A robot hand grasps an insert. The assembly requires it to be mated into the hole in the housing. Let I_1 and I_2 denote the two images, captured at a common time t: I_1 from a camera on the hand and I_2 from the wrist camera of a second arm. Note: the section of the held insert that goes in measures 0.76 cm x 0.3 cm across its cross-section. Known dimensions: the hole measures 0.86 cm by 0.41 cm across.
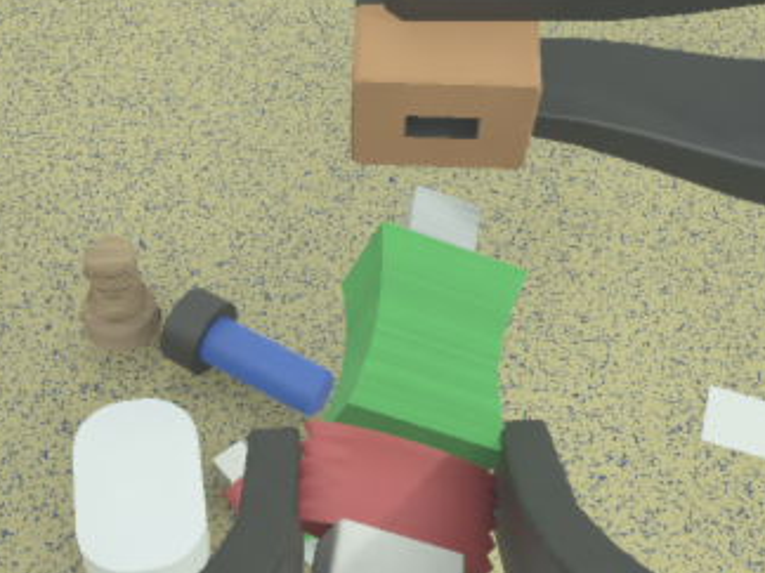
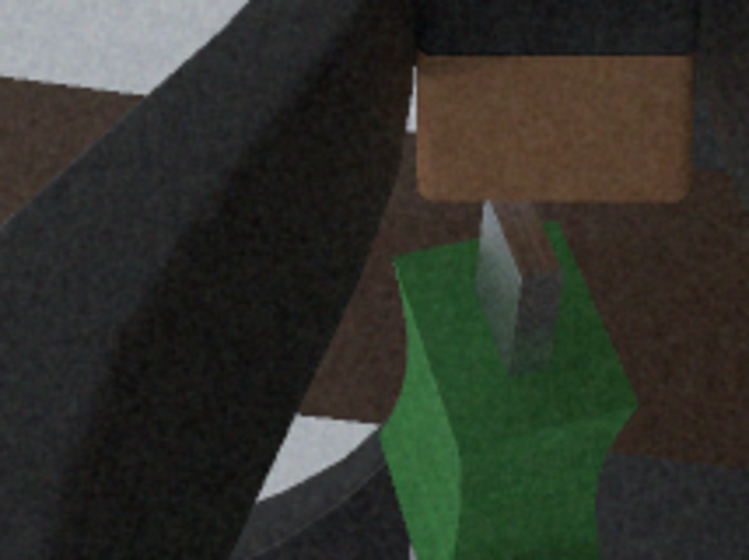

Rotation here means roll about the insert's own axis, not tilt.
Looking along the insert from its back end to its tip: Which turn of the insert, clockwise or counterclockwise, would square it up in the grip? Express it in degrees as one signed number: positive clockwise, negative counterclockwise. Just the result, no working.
-19.7
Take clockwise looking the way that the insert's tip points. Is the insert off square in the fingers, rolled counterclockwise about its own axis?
No
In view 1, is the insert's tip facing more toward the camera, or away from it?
Away
